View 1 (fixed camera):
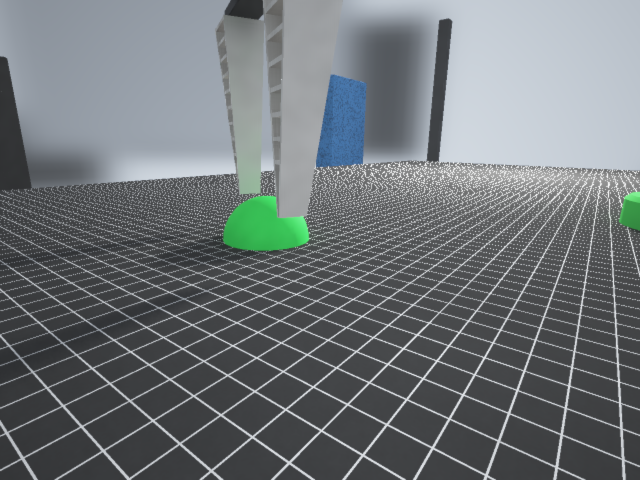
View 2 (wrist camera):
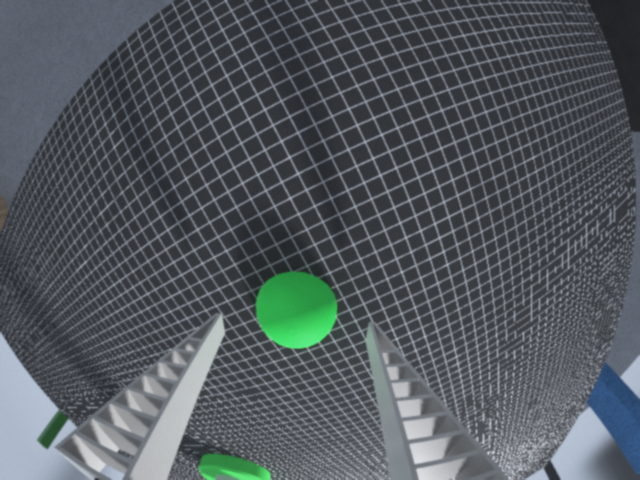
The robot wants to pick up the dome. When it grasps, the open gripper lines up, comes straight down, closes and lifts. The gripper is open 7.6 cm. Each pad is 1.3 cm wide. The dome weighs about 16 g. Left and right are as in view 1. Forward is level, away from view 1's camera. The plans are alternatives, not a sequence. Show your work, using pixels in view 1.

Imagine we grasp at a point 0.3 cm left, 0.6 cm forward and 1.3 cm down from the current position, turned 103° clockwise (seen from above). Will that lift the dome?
Open fingertips: [194, 226] and [329, 222]
Their height above the table: 0.6 cm
Way in: clear.
The fingers overlap it by 1.7 cm from their tips.
Width at the pads: 4.4 cm
Once gripped, the pads press on it about 15° from head-on.
Weight: about 16 g
Center of mass: [266, 222], 0.7 cm horizontally from the middle of where it's gripped
The pads can hold that.
Answer: Yes.

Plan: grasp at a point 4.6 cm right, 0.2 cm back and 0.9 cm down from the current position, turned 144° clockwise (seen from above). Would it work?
Open fingertips: [294, 212] and [422, 229]
Their height above the table: 1.1 cm
Way in: a finger hits the dome at [285, 206].
Answer: No.

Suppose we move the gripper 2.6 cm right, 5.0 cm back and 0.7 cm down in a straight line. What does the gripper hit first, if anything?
Path of the gripper's tip: [267, 202] to [313, 239]
Height above the table: 2.0 cm to 1.3 cm
After 2.4 cm, a finger hits the dome at [255, 203].
Answer: The dome

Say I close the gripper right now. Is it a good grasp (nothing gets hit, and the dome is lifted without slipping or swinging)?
Open fingertips: [250, 193] and [290, 215]
Their height above the table: 2.0 cm
Way in: clear.
The fingers overlap it by 0.4 cm from their tips.
They meet a corner or a slope.
That's too steep for friction to hold.
Answer: No.

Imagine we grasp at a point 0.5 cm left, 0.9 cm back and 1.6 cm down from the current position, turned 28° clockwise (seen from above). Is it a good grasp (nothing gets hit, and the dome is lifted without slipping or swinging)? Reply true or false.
Open fingertips: [234, 256] and [270, 220]
Their height above the table: 0.4 cm
Way in: clear.
The fingers overlap it by 1.9 cm from their tips.
Width at the pads: 4.5 cm
Once gripped, the pads press on it about 15° from head-on.
Weight: about 16 g
Center of mass: [266, 222], 0.4 cm horizontally from the middle of where it's gripped
The pads can hold that.
Answer: true

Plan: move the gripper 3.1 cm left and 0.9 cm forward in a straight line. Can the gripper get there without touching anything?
Path of the gripper's tip: [267, 202] to [213, 199]
Height above the table: 2.0 cm to 2.0 cm
Nothing is in the way.
Answer: Yes.
